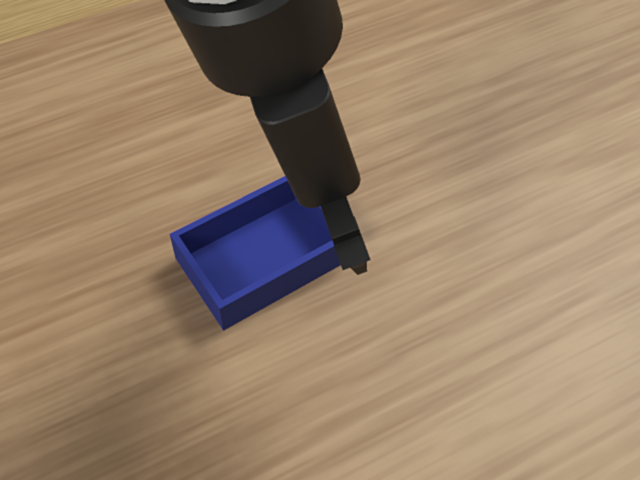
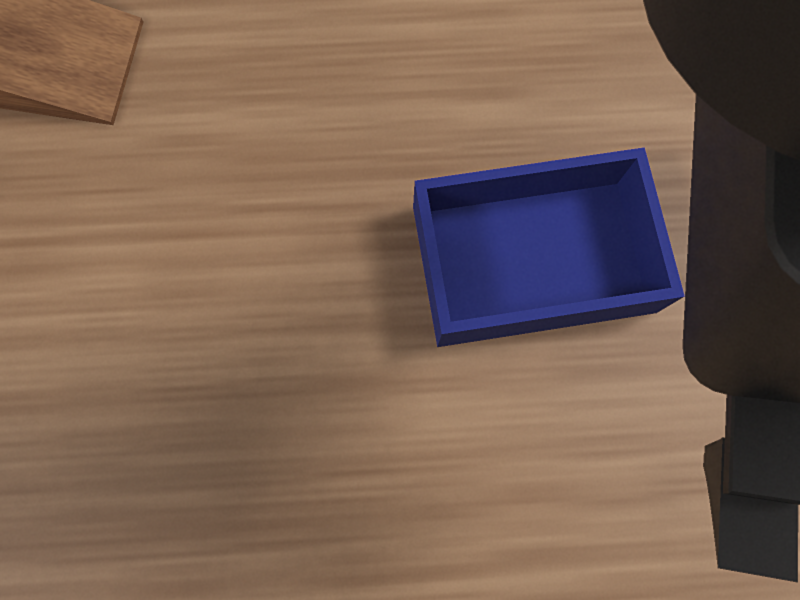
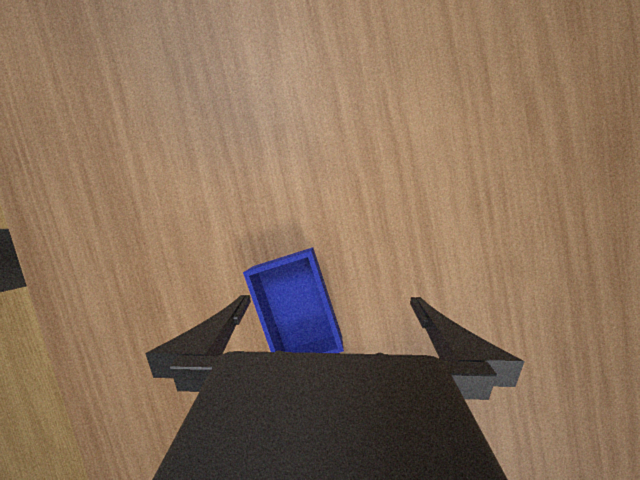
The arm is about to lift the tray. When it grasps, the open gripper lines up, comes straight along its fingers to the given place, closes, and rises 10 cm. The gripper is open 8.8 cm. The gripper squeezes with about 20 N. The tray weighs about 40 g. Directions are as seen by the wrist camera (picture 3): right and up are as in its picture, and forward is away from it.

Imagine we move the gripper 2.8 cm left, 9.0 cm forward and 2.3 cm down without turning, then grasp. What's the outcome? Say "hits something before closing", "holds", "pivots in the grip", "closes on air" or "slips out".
holds

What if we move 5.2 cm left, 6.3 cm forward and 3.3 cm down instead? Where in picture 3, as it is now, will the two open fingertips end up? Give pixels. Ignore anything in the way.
(208, 320) and (316, 321)

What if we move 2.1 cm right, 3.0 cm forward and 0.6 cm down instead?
(293, 296) and (424, 297)
